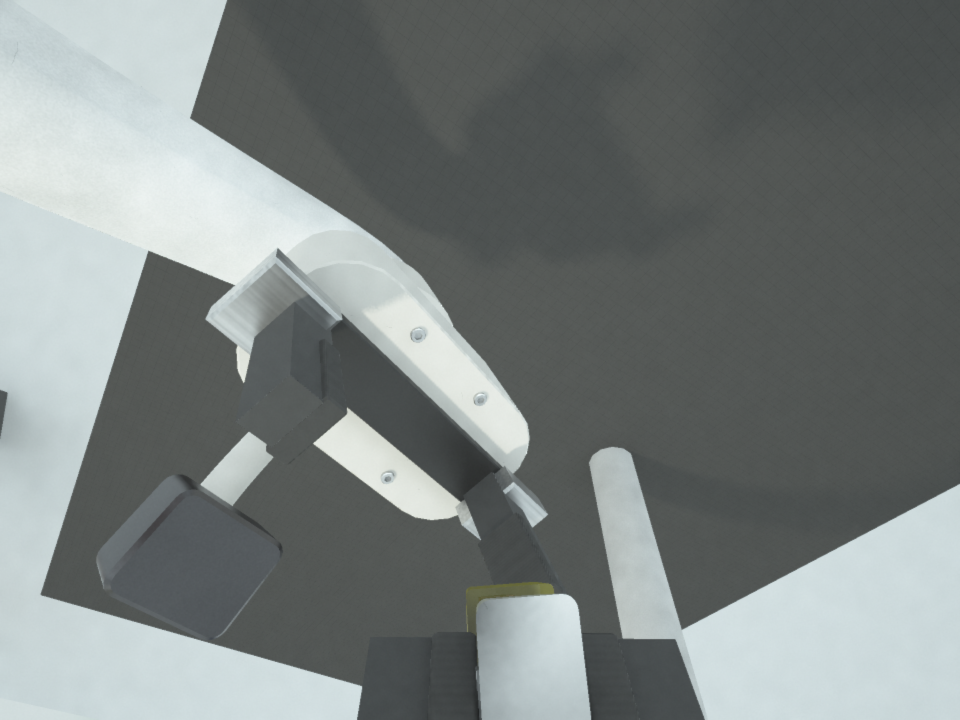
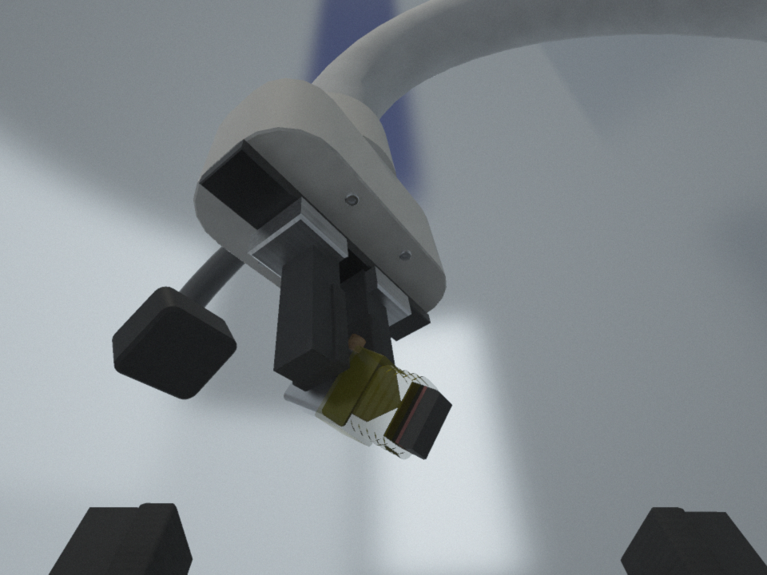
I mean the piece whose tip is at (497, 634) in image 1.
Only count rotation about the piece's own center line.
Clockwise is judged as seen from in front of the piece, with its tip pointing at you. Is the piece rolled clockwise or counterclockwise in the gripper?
Clockwise
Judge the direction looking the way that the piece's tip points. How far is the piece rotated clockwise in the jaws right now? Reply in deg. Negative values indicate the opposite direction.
-5
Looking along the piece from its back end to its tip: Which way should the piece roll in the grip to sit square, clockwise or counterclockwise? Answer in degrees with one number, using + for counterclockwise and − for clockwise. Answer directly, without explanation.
-5
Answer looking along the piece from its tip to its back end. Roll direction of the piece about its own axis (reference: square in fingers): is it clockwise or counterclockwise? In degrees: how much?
5° clockwise
